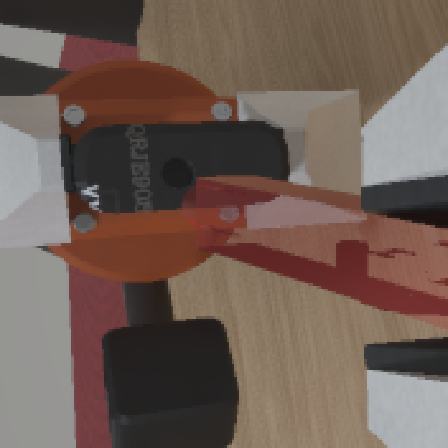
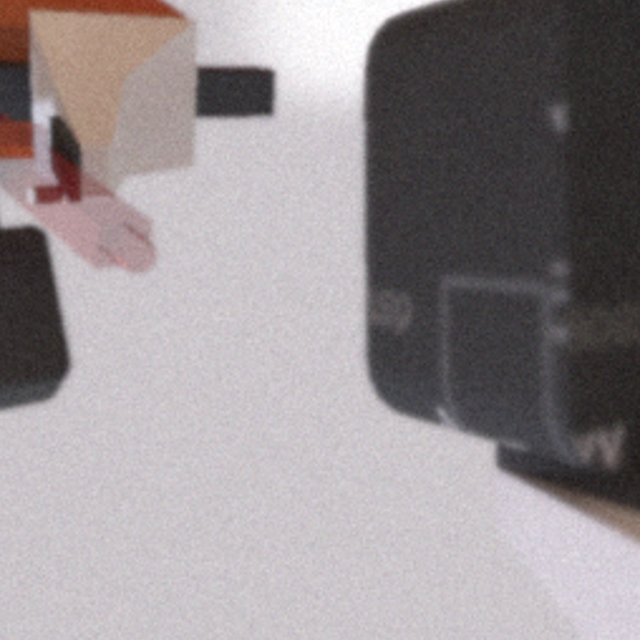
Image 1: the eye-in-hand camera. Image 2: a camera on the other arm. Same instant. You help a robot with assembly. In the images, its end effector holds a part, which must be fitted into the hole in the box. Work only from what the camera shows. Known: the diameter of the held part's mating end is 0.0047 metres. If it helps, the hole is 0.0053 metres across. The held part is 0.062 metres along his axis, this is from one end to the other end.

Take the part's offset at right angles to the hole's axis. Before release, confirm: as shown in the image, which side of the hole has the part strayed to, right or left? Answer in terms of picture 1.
Left

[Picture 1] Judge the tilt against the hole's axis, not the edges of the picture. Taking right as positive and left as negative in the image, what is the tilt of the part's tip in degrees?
-20°

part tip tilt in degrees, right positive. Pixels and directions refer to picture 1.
-20

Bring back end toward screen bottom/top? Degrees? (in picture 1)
Toward screen top, 7°

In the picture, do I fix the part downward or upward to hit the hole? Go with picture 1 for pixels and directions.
Fix it upward in the picture.

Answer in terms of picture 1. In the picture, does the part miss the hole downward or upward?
It misses downward in the picture.
